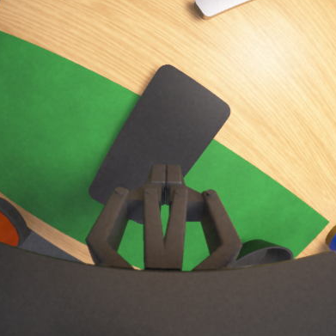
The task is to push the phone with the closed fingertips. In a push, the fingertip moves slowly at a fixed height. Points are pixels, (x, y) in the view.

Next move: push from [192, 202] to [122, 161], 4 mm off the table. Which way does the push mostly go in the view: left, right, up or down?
left

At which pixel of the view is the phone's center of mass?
[152, 154]

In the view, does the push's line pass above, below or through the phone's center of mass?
Below it

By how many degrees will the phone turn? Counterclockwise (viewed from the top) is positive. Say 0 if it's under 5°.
-39
